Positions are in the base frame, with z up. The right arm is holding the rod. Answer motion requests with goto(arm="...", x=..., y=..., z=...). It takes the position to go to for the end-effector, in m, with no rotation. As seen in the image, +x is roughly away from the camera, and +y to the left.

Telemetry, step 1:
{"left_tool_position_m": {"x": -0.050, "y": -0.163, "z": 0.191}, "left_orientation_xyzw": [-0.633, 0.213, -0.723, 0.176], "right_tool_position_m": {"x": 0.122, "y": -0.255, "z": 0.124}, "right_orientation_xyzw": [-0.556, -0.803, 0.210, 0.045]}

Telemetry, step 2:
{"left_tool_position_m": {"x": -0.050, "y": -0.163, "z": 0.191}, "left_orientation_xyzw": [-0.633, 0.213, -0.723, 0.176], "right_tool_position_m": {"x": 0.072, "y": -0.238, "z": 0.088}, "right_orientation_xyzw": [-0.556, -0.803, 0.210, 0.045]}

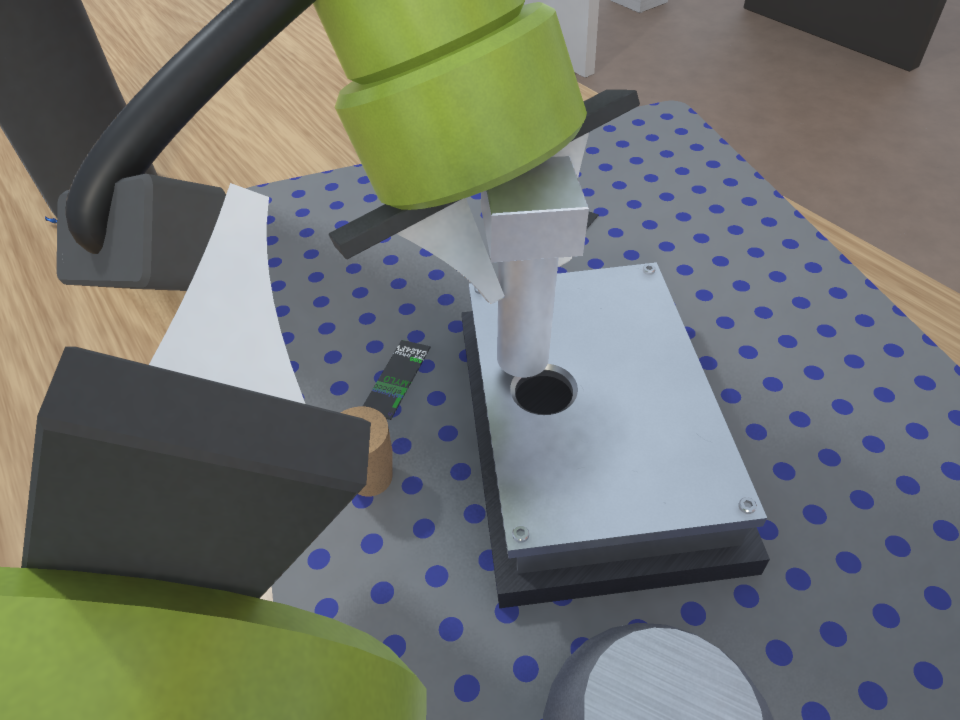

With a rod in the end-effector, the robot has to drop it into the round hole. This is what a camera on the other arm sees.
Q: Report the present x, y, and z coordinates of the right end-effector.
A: {"x": 0.072, "y": -0.238, "z": 0.088}
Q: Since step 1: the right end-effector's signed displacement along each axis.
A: {"x": -0.050, "y": 0.017, "z": -0.036}
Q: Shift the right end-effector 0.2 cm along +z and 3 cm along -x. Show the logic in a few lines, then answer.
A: Now at {"x": 0.072, "y": -0.238, "z": 0.088}
Move by {"x": -0.030, "y": 0.000, "z": 0.002}
x: 0.072 - 0.030 = 0.042
y: -0.238 + 0.000 = -0.238
z: 0.088 + 0.002 = 0.090
Answer: goto(arm="right", x=0.042, y=-0.238, z=0.090)
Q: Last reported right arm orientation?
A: [-0.556, -0.803, 0.210, 0.045]
